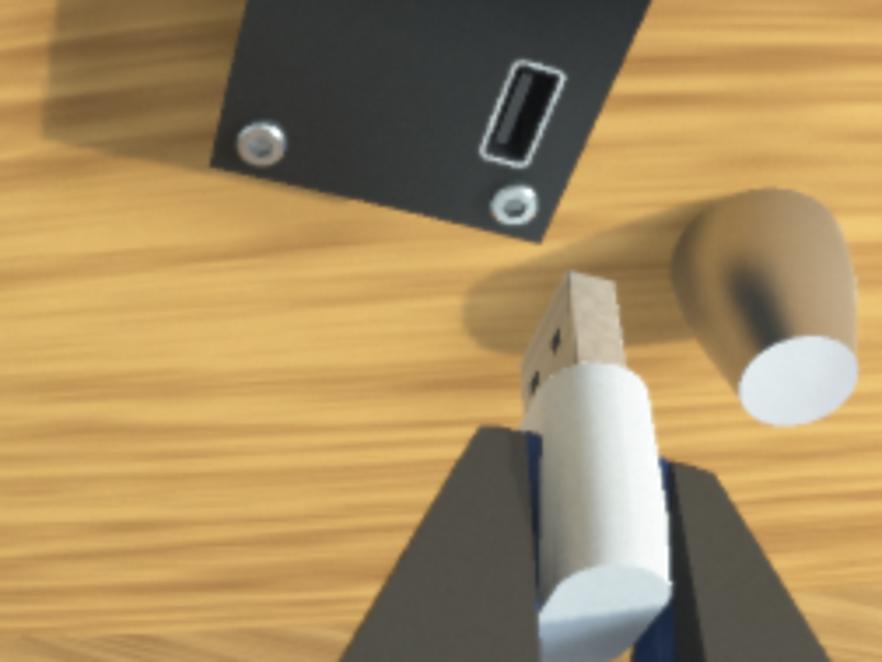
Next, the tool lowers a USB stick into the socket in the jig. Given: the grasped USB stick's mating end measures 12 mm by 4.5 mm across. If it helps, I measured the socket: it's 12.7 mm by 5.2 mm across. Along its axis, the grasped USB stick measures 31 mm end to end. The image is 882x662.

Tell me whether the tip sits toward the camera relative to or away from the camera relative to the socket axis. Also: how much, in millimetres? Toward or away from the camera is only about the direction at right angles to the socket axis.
toward, 0.4 mm
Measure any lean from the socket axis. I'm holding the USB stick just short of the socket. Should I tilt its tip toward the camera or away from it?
Away from the camera.
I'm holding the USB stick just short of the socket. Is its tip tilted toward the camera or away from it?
Toward the camera.
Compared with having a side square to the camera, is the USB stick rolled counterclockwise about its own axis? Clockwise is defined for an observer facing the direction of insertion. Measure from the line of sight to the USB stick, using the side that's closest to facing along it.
no
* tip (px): [565, 322]
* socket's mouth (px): [521, 115]
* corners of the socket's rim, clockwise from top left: [518, 62], [562, 75], [524, 164], [482, 153]
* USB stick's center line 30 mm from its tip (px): [593, 610]
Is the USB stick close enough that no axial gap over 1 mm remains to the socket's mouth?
no
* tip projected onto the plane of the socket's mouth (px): [536, 110]
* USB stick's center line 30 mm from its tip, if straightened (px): [601, 599]
